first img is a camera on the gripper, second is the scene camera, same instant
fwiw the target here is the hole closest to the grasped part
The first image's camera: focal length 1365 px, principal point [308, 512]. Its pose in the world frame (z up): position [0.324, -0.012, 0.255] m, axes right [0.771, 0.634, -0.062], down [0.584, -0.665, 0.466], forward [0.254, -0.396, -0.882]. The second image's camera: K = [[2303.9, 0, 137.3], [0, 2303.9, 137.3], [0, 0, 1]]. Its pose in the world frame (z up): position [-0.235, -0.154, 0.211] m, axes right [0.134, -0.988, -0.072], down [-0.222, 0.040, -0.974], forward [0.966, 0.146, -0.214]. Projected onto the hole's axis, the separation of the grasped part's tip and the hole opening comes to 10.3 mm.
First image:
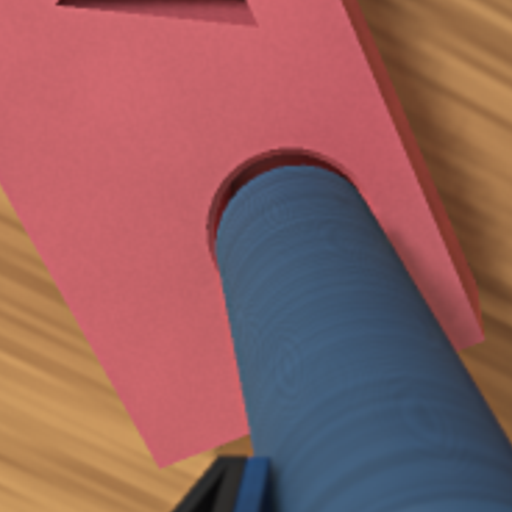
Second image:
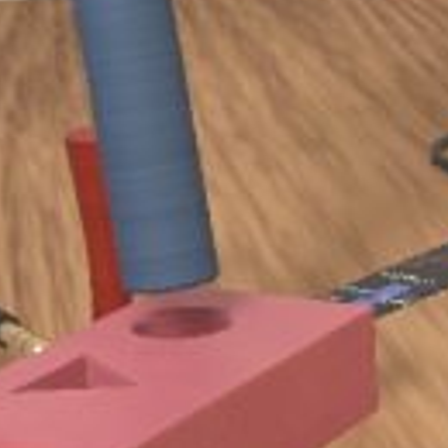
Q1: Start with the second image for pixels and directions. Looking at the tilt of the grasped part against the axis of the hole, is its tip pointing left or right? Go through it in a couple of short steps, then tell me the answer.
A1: Tip at [172, 285]
50 mm back along its center line: [140, 101]
If it were straight, that would be at [159, 103]
The difference has a component of 19.2 px left
At about 3.78 px/mm, that's 19.2 / 3.78 = 5.1 mm
Its back end leans asin(5.1 / 50) = 6° that way, so its tip points right
Answer: right
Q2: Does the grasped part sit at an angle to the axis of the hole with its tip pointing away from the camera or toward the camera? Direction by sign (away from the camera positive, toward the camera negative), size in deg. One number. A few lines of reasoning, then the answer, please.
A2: If it were straight, the grasped part would be seen about 74° from end-on
It's seen about 82° from end-on
Its back end leans 82 - 74 = 8° away from the camera, so its tip points toward the camera
Answer: -8
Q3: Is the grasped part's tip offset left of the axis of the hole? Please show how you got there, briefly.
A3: Tip at [172, 285], hole at [182, 322]
Gap along the axis ≈ 10.3 mm
Pushed straight in, it lands at [175, 322]
Its miss has a component of 7.1 px left
Scale that way ≈ 3.73 px/mm
Offset = 7.1 / 3.73 = 1.9 mm
Answer: yes
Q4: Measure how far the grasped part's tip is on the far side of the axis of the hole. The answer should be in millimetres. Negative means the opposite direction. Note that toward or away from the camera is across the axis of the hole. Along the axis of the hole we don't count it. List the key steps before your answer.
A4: The second image: tip at [172, 285], hole at [182, 322]
The first image: tip at [296, 244], hole at [292, 234]
Let g be the gap along the axis, d the offset away from the second image's camera, and s the offset to the right in the second image
s ≈ -1.9 mm
In the second image it looks 10.0 mm out along the axis: 0.96 g + 0.29 d = 10.0
In the first image it looks 1.1 mm across the axis (right is positive): 0.96 d - 0.3 s = 1.1
Solving: g = 10.2 mm, d = 0.6 mm
Answer: 0.6
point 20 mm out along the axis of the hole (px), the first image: [282, 270]
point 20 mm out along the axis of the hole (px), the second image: [177, 250]
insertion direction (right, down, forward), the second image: [0.07, 0.97, 0.21]
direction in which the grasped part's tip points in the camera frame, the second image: [0.17, 0.98, 0.07]
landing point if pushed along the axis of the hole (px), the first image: [300, 226]
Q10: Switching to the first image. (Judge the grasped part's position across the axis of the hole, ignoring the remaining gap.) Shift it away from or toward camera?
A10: Away
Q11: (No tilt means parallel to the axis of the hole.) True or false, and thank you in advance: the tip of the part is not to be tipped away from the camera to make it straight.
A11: True
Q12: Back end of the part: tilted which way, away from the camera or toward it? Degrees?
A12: Toward the camera, 3°
